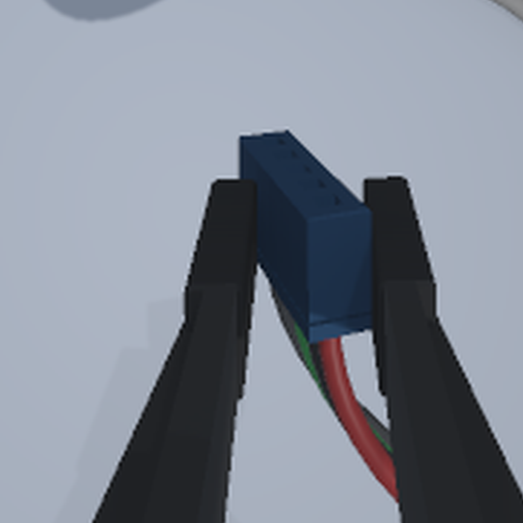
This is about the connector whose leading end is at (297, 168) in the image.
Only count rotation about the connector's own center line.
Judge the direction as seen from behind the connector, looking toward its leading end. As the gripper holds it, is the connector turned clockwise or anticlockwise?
clockwise
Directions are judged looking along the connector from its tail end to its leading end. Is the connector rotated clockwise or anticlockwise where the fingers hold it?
clockwise
